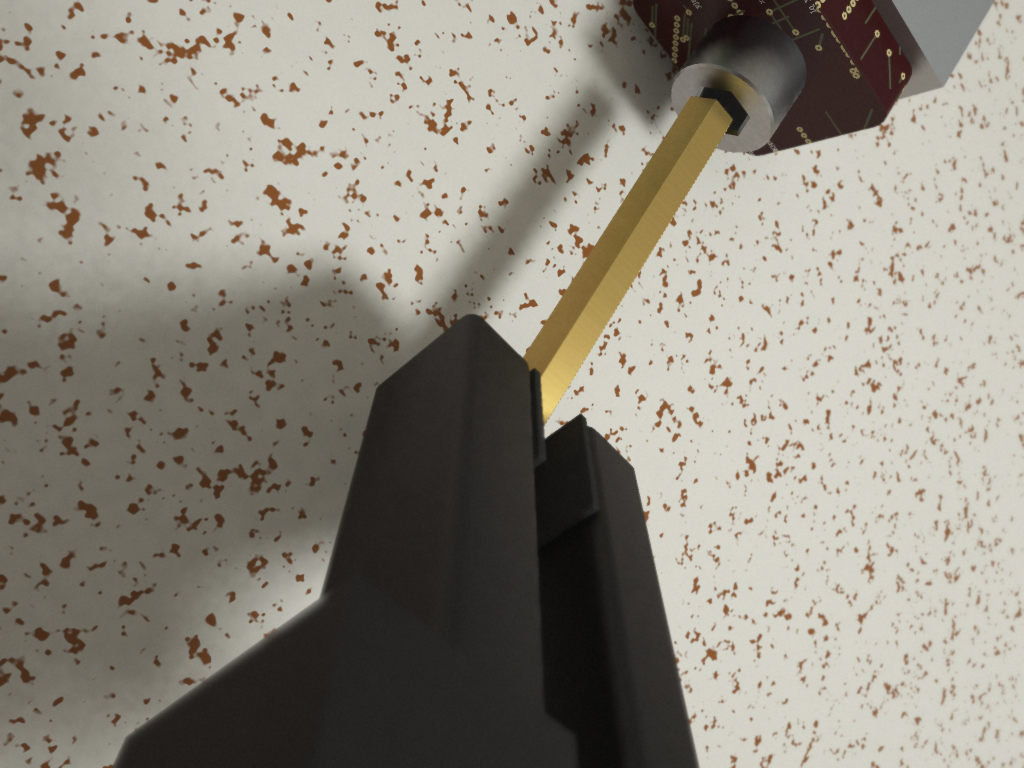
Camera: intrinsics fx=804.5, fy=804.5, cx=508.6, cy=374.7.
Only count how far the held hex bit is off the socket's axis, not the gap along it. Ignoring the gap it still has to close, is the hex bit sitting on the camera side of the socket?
Yes
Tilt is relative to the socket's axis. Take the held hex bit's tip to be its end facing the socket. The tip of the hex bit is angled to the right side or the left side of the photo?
It is angled to the left side.
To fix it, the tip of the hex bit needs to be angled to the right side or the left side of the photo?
It needs to be angled to the right side.
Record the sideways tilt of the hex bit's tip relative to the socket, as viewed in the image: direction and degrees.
Left, 2°
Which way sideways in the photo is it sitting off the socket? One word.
left
